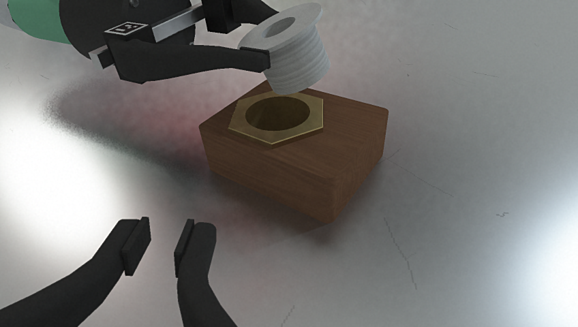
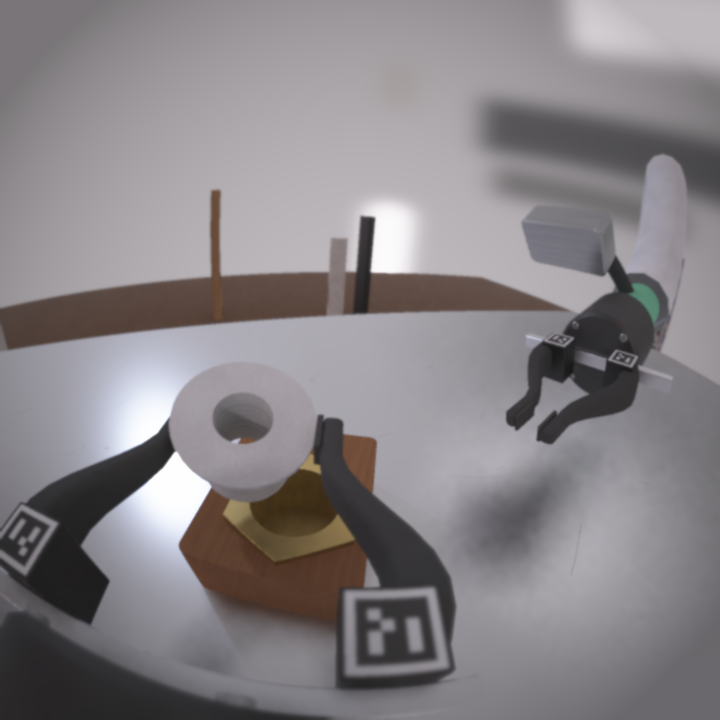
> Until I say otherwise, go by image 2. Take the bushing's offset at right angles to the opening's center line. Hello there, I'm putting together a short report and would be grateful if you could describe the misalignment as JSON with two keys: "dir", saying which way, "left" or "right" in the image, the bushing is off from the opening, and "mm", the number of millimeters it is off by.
{"dir": "left", "mm": 16.8}
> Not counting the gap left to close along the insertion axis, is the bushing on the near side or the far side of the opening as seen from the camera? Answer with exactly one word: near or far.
far
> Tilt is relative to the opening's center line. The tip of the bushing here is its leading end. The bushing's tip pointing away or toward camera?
away
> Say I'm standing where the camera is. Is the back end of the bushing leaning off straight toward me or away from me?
Toward
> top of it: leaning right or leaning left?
right
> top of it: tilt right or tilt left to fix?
left
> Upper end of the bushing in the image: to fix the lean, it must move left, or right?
left
